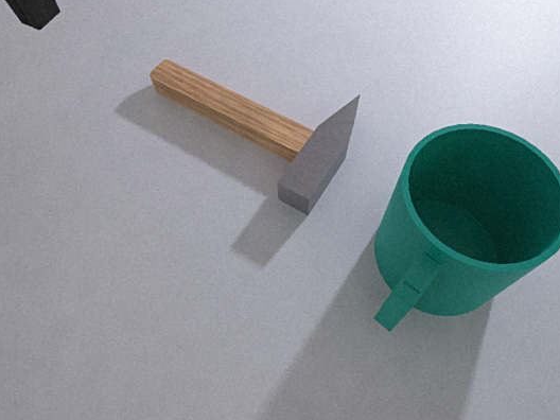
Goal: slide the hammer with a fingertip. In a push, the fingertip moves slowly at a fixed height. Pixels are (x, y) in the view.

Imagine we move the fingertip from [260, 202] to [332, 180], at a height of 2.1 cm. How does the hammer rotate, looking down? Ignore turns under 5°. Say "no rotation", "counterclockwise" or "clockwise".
counterclockwise
